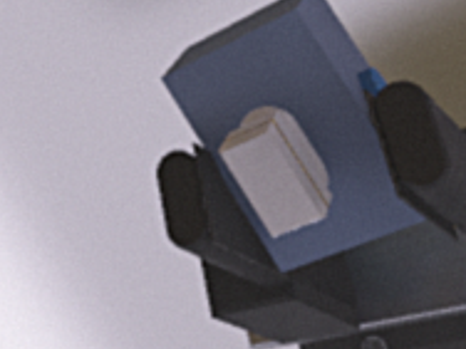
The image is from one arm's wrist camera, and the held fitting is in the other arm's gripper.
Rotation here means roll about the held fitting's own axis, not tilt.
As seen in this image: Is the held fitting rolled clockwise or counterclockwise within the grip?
Counterclockwise
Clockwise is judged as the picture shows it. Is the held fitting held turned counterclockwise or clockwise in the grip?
Counterclockwise
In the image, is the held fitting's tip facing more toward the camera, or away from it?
Toward
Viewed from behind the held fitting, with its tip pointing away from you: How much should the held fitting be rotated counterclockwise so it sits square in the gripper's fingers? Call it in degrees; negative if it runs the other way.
+7
